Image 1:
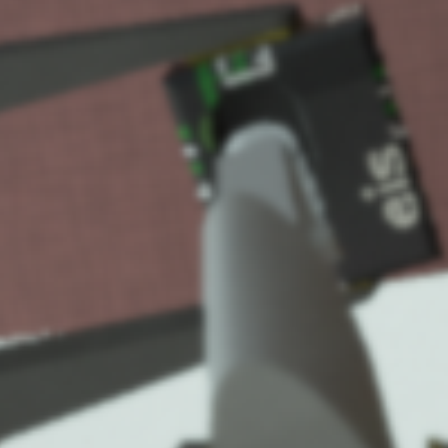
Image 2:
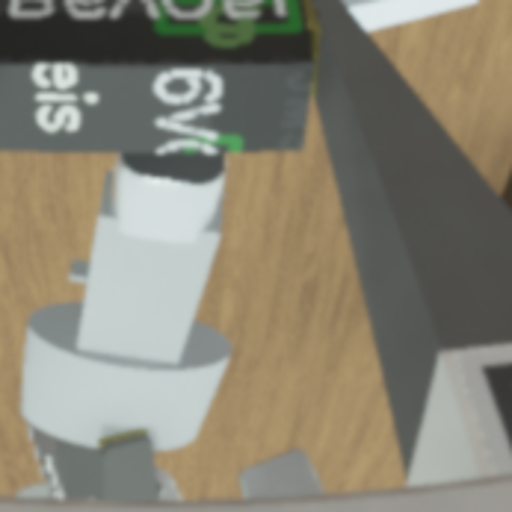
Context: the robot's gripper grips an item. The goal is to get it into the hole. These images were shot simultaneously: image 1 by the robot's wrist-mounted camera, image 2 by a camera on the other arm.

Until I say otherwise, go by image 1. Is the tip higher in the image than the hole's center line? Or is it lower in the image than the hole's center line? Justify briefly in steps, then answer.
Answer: Tip at (271, 176), hole at (263, 145)
Gap along the axis ≈ 12.7 mm
Pushed straight in, it lands at (275, 157)
Its miss has a component of 11.7 px down in the image
Scale that way ≈ 6.54 px/mm
Offset = 11.7 / 6.54 = 1.8 mm
=> lower

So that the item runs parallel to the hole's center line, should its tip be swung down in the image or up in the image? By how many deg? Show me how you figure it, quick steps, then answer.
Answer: Tip at (271, 176)
50 mm back along its center line: (294, 321)
If it were straight, that would be at (249, 279)
The difference has a component of 42.8 px down in the image
At about 8.57 px/mm, that's 42.8 / 8.57 = 5.0 mm
Its back end leans asin(5.0 / 50) = 6° that way, so its tip points up in the image
=> 6° down

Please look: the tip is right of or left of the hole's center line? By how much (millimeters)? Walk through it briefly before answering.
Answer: Tip at (271, 176), hole at (263, 145)
Gap along the axis ≈ 12.7 mm
Pushed straight in, it lands at (275, 157)
Its miss has a component of 11.6 px right
Scale that way ≈ 6.68 px/mm
Offset = 11.6 / 6.68 = 1.7 mm
=> 1.7 mm right

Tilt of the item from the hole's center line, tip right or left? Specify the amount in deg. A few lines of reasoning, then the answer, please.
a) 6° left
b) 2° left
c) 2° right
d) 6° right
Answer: Tip at (271, 176)
50 mm back along its center line: (294, 321)
If it were straight, that would be at (249, 279)
The difference has a component of 43.8 px right
At about 9.0 px/mm, that's 43.8 / 9.0 = 4.9 mm
Its back end leans asin(4.9 / 50) = 6° that way, so its tip points left
=> a

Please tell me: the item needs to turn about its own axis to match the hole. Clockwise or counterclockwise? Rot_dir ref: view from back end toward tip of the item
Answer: clockwise

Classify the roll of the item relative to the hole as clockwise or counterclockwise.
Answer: counterclockwise

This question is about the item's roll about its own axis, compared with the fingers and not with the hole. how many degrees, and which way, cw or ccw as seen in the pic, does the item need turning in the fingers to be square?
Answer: 23° cw

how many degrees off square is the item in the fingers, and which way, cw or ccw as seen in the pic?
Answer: 23° ccw
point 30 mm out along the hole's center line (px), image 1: (251, 193)
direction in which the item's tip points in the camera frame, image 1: [-0.09, -0.29, 0.95]
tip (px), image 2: (173, 155)
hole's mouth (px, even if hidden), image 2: (191, 99)
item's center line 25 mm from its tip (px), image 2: (151, 248)
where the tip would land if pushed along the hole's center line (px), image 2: (174, 94)
